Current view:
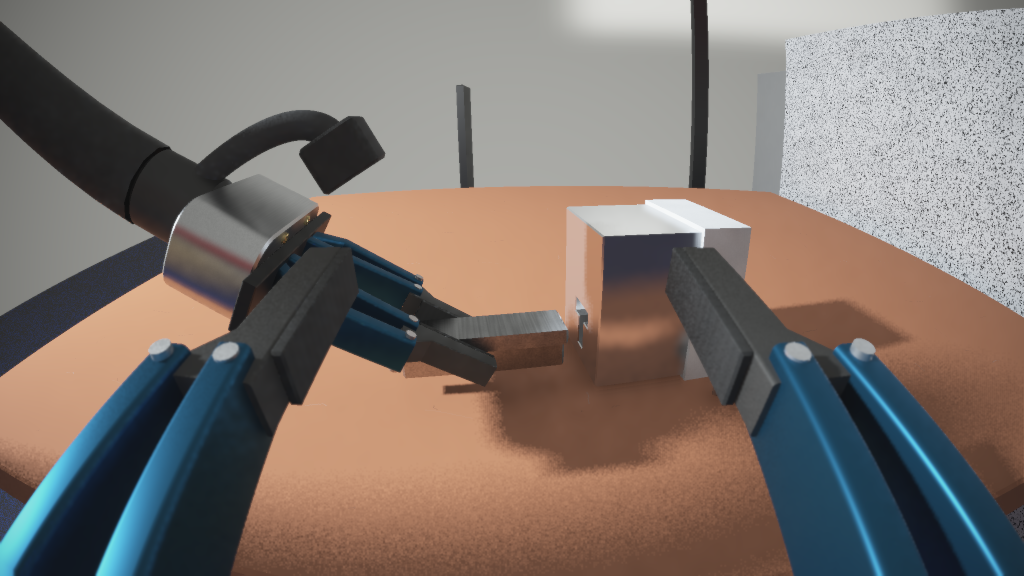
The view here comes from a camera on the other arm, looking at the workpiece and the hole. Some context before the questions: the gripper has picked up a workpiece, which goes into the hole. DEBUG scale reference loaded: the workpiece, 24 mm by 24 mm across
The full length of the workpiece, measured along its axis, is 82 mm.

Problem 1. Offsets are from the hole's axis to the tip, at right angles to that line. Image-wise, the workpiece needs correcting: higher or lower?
Higher

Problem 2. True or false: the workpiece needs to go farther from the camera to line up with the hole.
True

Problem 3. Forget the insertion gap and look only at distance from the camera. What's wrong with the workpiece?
Too close to the camera.

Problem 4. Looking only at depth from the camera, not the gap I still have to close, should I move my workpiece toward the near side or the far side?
Toward the far side.
